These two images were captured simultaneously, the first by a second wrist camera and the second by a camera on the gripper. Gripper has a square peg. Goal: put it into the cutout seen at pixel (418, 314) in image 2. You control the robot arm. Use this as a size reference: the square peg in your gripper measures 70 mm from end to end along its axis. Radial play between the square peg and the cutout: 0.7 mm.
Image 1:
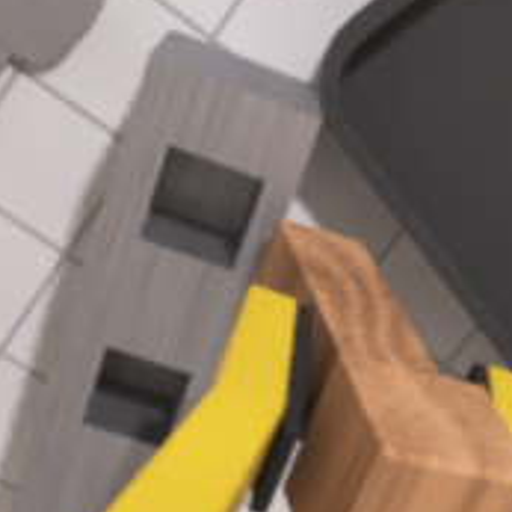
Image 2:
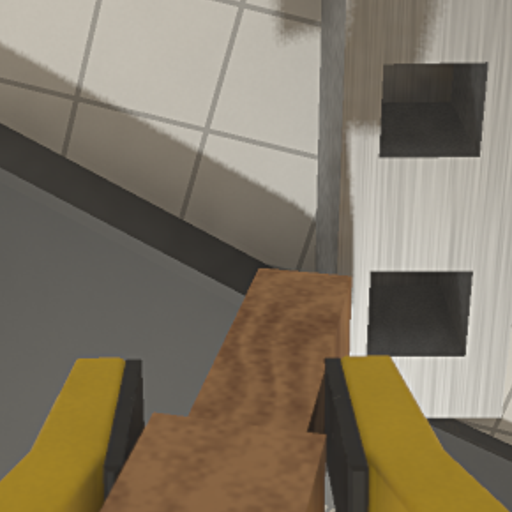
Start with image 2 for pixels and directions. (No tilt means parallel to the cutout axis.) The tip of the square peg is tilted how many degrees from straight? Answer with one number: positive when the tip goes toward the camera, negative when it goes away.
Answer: -8°

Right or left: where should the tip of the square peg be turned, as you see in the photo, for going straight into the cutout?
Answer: left

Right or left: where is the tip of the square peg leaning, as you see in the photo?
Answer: right

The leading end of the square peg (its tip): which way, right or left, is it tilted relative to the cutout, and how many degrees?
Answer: Right, 12°

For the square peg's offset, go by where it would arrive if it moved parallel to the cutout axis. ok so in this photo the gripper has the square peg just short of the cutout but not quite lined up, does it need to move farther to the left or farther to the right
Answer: farther to the right

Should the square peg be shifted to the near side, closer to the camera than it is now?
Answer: No

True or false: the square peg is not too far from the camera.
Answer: True

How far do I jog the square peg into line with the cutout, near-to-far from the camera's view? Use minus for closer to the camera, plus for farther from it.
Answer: +6.5 mm
